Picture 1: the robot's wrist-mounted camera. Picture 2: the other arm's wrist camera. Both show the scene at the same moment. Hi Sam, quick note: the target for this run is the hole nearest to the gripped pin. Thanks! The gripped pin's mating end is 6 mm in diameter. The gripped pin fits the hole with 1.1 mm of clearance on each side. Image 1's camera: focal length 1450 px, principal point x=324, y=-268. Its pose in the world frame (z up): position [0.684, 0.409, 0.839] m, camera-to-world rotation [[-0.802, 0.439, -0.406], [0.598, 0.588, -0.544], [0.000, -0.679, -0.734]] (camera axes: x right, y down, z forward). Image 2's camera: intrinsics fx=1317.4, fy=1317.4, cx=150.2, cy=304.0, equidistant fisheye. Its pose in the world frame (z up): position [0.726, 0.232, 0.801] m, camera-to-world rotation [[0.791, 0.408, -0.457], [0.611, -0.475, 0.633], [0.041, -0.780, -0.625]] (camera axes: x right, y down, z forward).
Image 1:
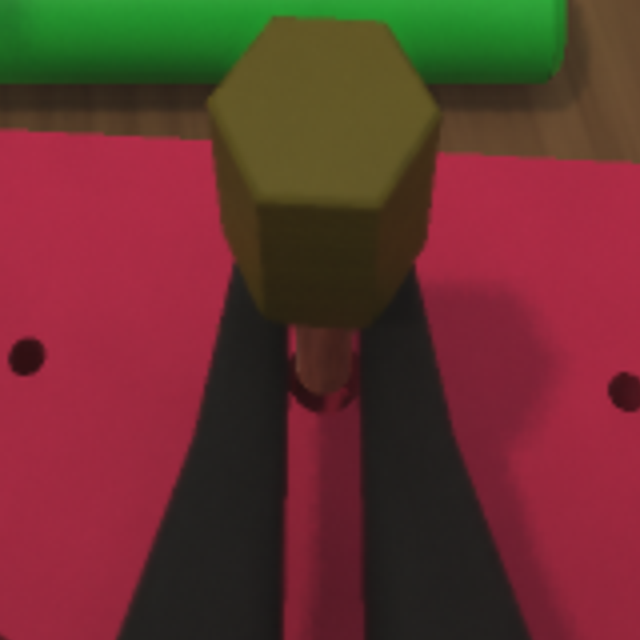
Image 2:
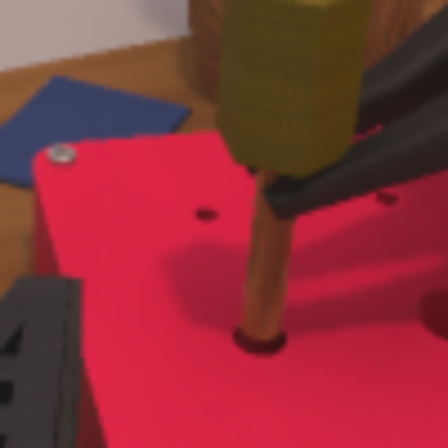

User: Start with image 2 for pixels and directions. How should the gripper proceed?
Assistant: It's lined up and straight, so guide it straight in.
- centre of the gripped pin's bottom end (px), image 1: x=323, y=365
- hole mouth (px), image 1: x=324, y=374
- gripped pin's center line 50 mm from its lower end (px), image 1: x=324, y=149
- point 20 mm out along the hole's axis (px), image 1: x=324, y=303
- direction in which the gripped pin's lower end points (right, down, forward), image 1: [0.00, 0.68, 0.73]
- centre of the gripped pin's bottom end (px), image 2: x=260, y=326
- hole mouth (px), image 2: x=259, y=338
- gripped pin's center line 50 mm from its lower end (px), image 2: x=295, y=24
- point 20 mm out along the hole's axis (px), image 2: x=272, y=229
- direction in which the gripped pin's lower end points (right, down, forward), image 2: [-0.04, 0.78, 0.62]
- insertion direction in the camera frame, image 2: [-0.04, 0.78, 0.62]
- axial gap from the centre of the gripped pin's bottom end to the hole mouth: 2.3 mm
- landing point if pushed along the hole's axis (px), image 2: x=259, y=338
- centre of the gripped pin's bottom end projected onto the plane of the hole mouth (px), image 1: x=323, y=373
